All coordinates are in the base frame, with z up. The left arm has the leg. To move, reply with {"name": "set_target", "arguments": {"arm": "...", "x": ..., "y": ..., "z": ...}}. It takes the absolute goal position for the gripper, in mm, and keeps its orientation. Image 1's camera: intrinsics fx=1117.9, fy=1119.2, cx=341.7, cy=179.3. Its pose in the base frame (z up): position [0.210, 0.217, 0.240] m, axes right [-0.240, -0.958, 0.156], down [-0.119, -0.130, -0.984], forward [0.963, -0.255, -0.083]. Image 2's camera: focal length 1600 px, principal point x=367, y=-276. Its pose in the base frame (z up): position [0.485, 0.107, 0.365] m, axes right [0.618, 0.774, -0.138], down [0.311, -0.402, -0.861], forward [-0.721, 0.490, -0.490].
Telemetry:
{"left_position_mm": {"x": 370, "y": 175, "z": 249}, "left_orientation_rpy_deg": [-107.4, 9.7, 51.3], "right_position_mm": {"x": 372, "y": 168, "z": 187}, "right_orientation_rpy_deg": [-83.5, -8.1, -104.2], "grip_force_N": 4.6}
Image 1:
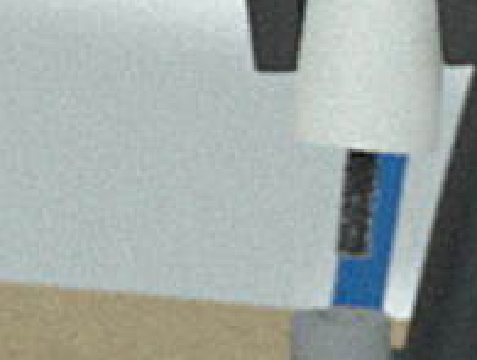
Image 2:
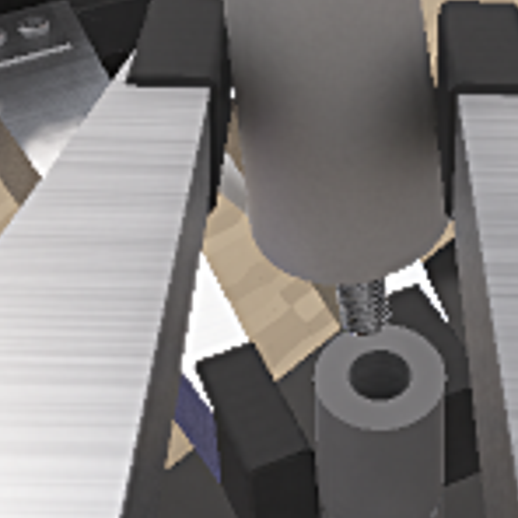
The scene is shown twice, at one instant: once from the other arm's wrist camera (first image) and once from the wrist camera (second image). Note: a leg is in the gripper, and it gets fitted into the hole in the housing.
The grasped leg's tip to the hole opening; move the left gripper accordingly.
{"name": "set_target", "arguments": {"arm": "left", "x": 370, "y": 175, "z": 239}}
